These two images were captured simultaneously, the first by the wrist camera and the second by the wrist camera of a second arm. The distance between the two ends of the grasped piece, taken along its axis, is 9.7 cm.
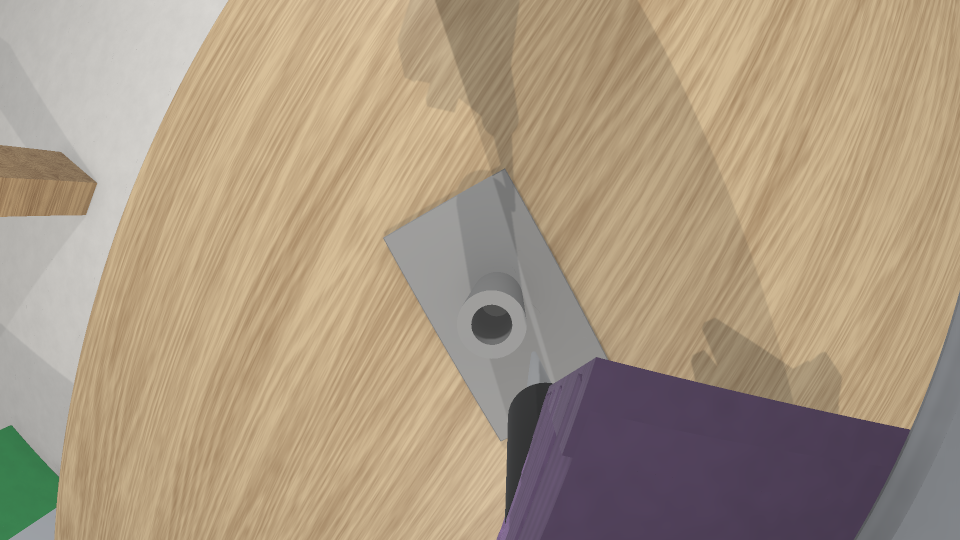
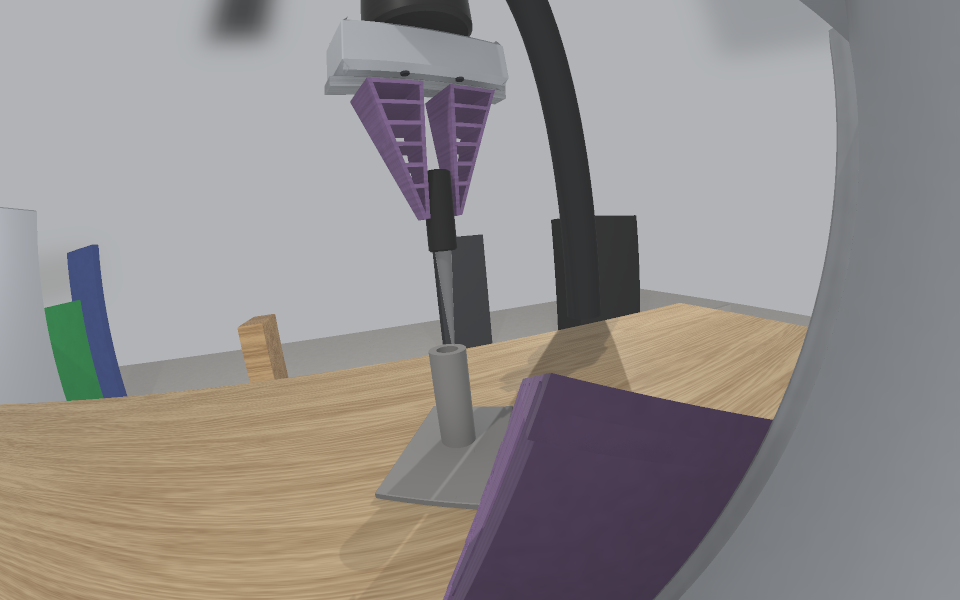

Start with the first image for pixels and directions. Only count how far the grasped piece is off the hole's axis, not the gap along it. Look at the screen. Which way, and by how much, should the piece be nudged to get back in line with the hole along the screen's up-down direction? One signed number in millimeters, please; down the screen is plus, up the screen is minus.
-8.1 mm
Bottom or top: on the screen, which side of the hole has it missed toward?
bottom
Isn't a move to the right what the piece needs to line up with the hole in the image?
No
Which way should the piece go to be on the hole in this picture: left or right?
left
